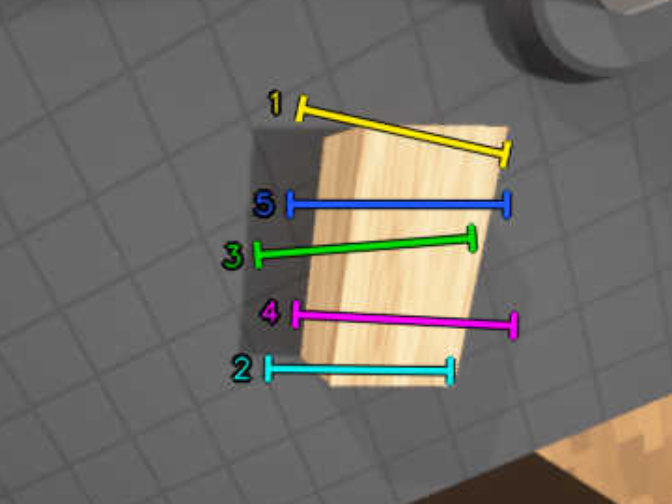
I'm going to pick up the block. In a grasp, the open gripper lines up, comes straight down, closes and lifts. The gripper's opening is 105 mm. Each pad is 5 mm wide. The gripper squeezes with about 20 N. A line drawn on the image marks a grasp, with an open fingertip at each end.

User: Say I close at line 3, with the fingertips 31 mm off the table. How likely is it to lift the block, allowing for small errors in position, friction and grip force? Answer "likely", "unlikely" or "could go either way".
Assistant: likely
